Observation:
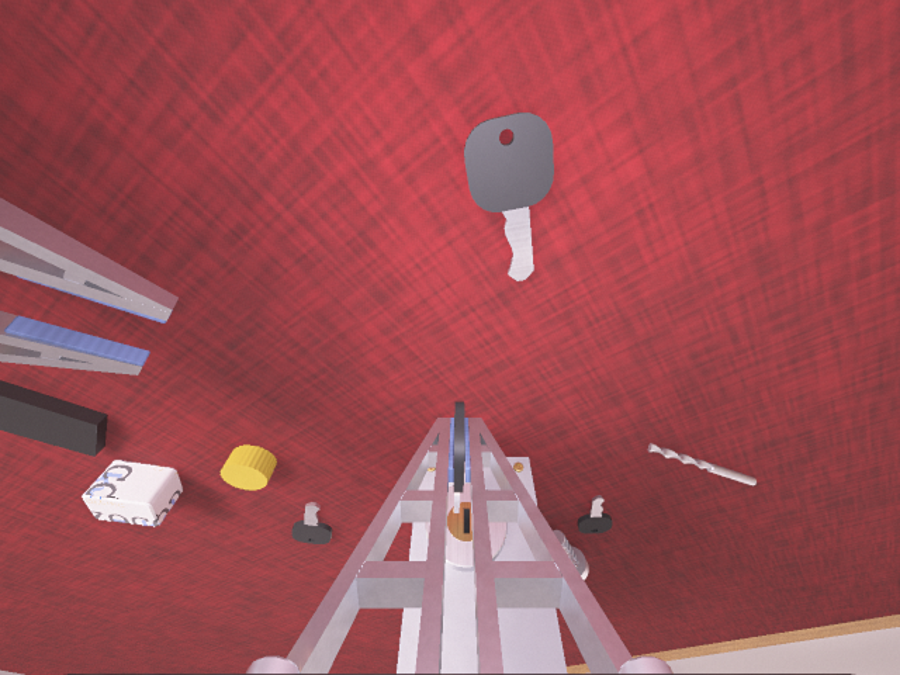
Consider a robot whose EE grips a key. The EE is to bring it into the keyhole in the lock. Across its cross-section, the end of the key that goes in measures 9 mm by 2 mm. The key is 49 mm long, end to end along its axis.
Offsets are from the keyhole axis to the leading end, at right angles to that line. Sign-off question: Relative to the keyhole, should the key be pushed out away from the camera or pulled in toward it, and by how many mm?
In toward the camera, 1.3 mm
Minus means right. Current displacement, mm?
3.8 mm
